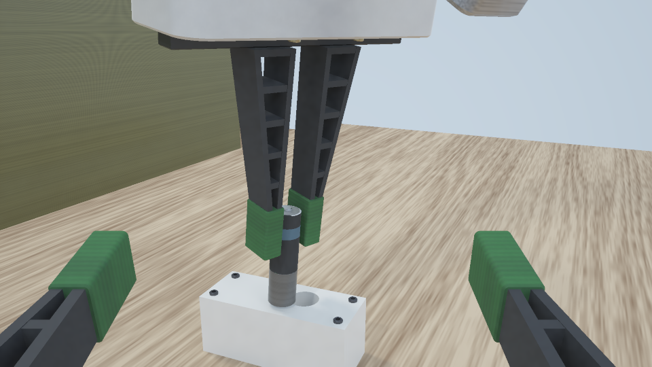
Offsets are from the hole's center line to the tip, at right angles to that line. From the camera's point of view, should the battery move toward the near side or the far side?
Toward the far side.
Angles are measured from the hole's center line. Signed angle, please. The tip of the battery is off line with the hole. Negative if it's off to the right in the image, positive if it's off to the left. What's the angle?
4.0°
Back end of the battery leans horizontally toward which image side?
Right
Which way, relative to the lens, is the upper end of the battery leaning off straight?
Toward the lens
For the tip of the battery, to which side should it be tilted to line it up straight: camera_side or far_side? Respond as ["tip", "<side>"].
["tip", "camera_side"]
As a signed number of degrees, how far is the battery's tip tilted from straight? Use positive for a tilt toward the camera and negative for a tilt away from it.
-2.0°
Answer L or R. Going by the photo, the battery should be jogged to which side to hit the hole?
R
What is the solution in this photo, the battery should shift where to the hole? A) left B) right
B
